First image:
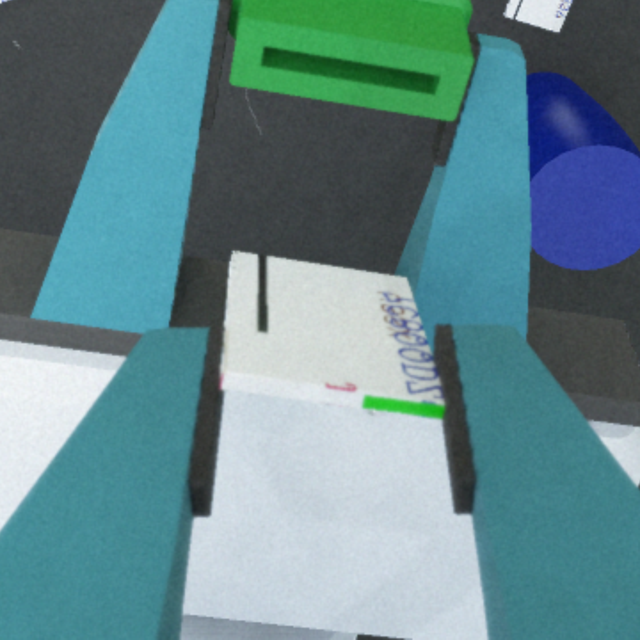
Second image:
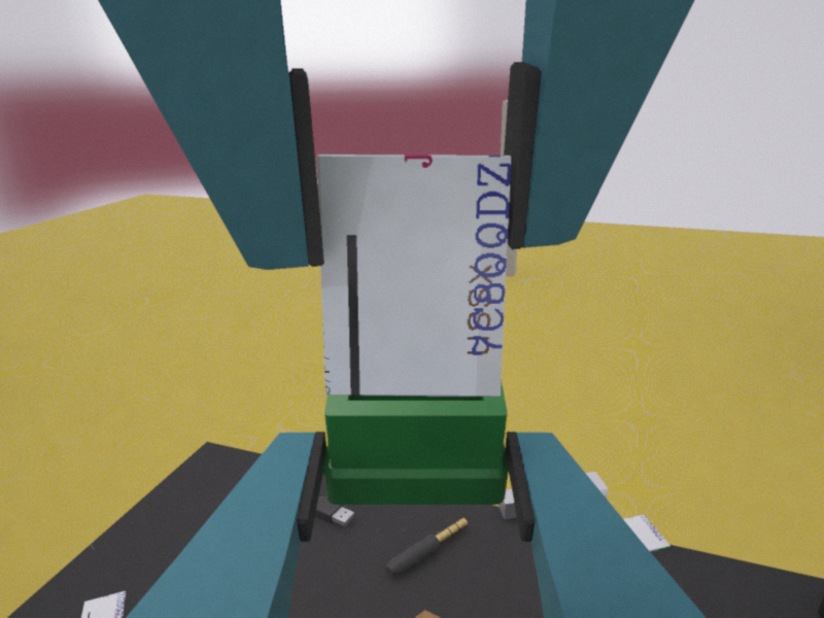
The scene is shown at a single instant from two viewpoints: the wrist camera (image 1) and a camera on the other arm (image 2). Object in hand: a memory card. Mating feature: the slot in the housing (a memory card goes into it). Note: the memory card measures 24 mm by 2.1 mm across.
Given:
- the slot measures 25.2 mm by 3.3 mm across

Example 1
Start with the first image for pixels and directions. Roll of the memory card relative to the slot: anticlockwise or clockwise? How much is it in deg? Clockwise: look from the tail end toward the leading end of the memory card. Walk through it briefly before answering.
Across its leading end, its midline runs from (231, 257) to (404, 284)
Matched to the slot, that would run from (231, 258) to (404, 283)
So it's rolled about 1° clockwise
=> Clockwise, 1°

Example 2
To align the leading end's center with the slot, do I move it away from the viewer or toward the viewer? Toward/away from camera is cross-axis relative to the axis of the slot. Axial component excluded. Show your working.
The first image: leading end at (318, 270), slot at (350, 71)
The second image: leading end at (412, 393), slot at (415, 394)
Let g be the gap along the axis, d the offset away from the first image's camera, and s the offset to the right in the first image
s ≈ -4.4 mm
In the first image it looks 27.0 mm out along the axis: 0.52 g + 0.85 d + 0.03 s = 27.0
In the second image it looks 0.2 mm out along the axis: 0.74 g - 0.66 d + 0.13 s = 0.2
Solving: g = 19.1 mm, d = 20.2 mm
=> Toward

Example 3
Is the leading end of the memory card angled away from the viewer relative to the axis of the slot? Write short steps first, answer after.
If it were straight, the memory card would be seen about 43° from end-on
It's seen about 24° from end-on
Its tail end leans 43 - 24 = 19° toward the viewer, so its leading end points away from the viewer
=> Yes

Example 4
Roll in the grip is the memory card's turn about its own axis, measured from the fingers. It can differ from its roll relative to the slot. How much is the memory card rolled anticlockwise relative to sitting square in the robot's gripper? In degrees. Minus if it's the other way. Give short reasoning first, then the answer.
Across its leading end, its midline runs from (231, 257) to (404, 284)
Square in the fingers, that would run from (230, 273) to (406, 267)
So it's rolled about 12° clockwise
=> -12

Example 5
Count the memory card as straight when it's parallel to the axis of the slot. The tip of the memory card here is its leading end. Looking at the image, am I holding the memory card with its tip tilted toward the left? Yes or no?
Yes

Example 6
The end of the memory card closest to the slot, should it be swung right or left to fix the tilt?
It should be swung right.

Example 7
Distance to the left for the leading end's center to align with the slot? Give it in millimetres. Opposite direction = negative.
-4.4

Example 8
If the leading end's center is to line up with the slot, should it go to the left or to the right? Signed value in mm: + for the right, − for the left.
+4.4
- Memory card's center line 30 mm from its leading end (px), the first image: (333, 387)
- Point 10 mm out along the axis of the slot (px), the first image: (351, 110)
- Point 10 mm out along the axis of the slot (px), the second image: (415, 352)
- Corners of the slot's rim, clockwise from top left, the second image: (349, 388), (482, 388), (484, 400), (347, 400)
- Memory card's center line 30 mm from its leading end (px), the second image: (413, 171)
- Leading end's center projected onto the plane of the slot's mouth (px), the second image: (413, 483)
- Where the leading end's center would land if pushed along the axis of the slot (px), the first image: (320, 185)

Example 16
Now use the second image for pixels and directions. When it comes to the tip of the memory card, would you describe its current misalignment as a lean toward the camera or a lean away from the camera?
Toward
